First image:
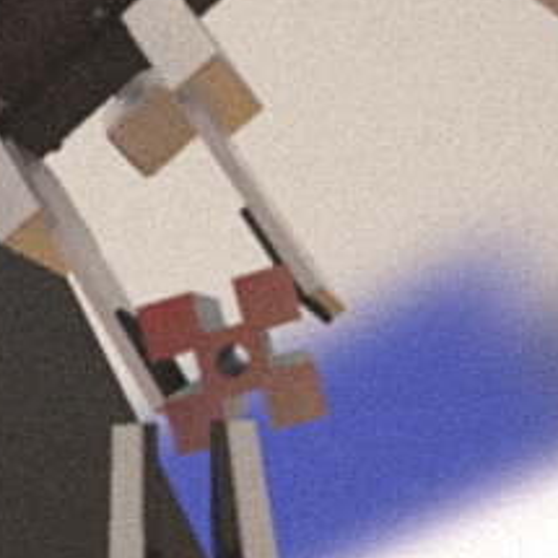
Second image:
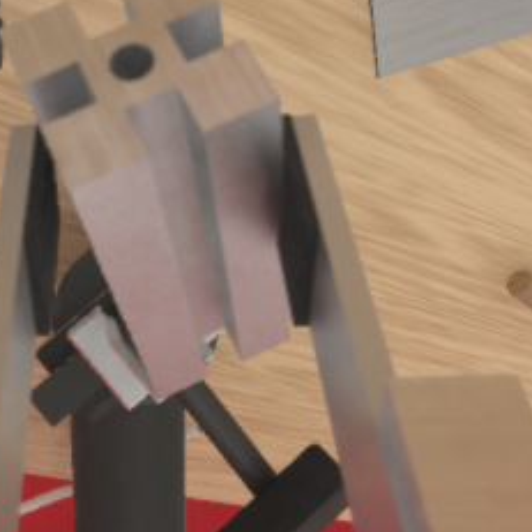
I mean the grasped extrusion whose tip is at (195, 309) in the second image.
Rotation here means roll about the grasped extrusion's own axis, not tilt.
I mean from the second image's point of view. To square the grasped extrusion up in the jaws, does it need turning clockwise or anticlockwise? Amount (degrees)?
Clockwise, 21°

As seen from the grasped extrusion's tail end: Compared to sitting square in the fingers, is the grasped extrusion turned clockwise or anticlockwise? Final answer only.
Anticlockwise

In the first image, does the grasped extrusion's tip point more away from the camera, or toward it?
Toward

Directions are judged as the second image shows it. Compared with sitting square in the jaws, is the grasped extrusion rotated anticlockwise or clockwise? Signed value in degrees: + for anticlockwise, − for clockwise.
21
